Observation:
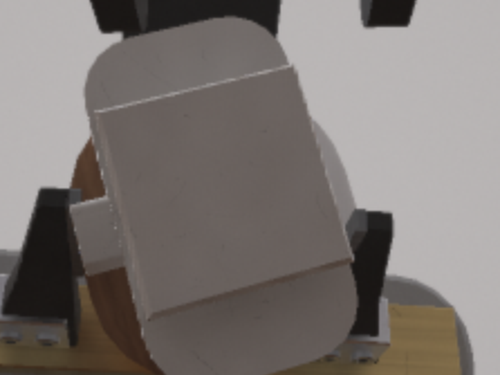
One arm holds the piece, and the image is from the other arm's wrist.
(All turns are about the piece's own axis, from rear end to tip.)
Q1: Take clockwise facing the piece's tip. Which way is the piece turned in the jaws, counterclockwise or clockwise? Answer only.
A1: Counterclockwise
